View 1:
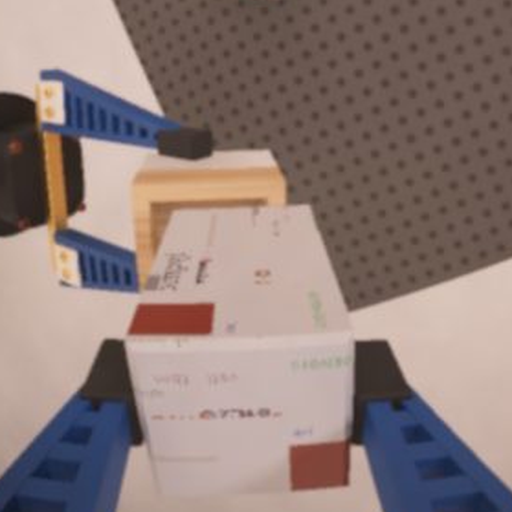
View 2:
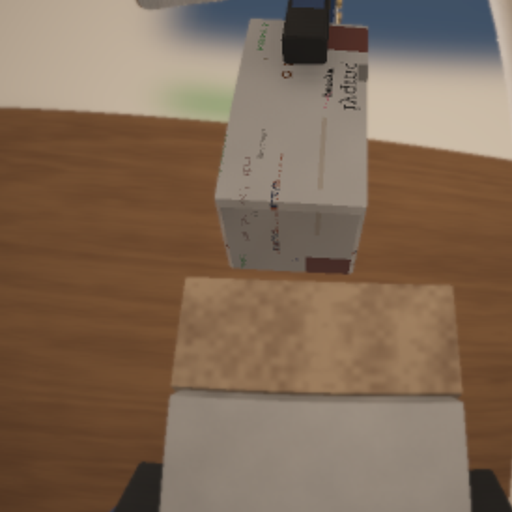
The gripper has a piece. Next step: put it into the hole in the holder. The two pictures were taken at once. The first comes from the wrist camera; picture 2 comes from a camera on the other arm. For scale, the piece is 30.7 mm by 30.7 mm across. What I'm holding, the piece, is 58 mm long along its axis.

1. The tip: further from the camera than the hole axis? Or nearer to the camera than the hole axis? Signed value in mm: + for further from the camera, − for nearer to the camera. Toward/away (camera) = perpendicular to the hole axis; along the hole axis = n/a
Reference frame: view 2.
8
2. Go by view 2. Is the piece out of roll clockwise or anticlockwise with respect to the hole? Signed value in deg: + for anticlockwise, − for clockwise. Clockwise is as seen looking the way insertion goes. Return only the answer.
1
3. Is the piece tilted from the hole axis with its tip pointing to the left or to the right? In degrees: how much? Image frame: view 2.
1 degree left
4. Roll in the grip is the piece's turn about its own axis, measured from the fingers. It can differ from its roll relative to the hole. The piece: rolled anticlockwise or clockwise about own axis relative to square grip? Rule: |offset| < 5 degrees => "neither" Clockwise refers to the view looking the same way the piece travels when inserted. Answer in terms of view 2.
neither
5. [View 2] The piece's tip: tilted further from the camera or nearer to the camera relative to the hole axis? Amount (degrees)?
4 degrees further
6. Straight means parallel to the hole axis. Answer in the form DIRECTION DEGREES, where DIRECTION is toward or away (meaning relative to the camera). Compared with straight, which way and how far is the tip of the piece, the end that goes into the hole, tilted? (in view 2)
away 4
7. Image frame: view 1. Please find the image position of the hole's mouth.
(210, 255)
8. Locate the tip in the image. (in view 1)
(244, 267)
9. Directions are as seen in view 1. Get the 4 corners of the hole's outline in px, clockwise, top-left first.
(150, 202), (266, 199), (268, 302), (158, 307)
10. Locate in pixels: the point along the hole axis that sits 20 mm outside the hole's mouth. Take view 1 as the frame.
(211, 285)
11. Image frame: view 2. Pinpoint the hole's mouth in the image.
(317, 334)
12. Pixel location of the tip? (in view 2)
(290, 244)
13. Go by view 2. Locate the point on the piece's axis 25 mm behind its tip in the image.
(297, 154)
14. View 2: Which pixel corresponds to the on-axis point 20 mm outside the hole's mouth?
(320, 244)
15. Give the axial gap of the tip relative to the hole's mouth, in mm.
25
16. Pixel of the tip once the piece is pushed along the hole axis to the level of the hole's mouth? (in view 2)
(284, 349)
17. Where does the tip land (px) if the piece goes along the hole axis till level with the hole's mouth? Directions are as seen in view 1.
(238, 231)
